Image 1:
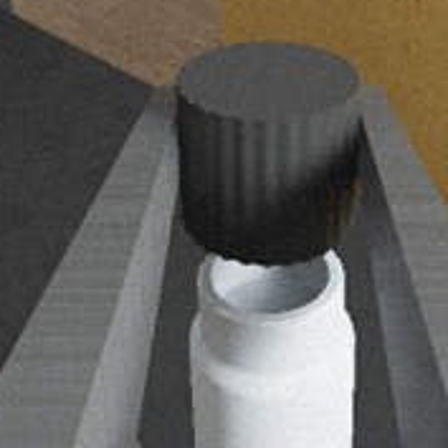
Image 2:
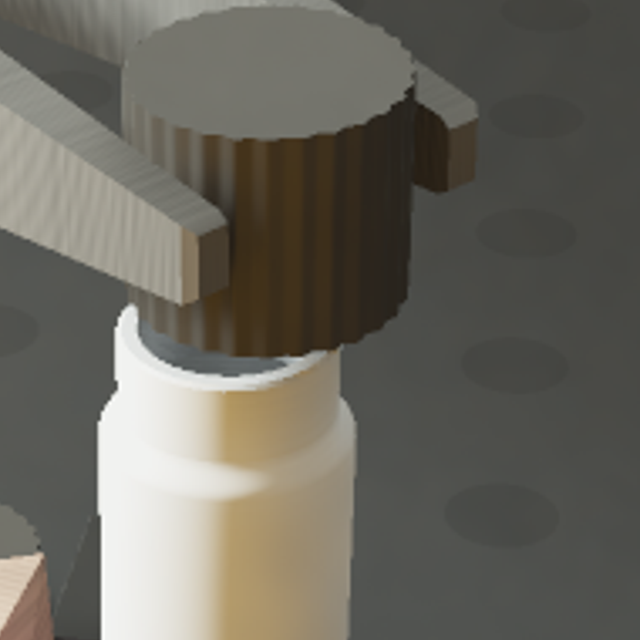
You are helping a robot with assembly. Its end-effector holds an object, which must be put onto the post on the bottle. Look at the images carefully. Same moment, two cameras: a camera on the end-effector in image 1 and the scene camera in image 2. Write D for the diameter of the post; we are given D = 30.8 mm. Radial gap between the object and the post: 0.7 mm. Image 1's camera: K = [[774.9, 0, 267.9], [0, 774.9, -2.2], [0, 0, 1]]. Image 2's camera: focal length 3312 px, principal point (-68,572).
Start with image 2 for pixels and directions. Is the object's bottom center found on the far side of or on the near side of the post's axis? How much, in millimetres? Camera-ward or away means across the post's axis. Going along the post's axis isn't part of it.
5.5 mm to the near side
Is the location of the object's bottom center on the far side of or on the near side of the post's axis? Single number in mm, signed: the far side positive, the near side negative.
-5.5
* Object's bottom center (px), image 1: (268,210)
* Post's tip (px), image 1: (270,271)
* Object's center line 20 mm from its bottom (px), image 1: (268,128)
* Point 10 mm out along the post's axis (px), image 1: (269,231)
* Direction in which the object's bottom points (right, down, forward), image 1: [0.00, 0.94, 0.33]
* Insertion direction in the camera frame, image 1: [0.01, 0.94, 0.33]
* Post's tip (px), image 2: (228,327)
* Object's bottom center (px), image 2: (266,284)
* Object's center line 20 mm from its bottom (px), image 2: (267,151)
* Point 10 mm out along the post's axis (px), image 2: (229,264)
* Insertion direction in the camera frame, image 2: [0.04, 0.81, 0.58]
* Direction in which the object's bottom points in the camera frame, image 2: [0.05, 0.81, 0.58]
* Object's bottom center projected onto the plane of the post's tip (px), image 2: (265,349)
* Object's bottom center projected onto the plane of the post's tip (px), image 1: (269,249)
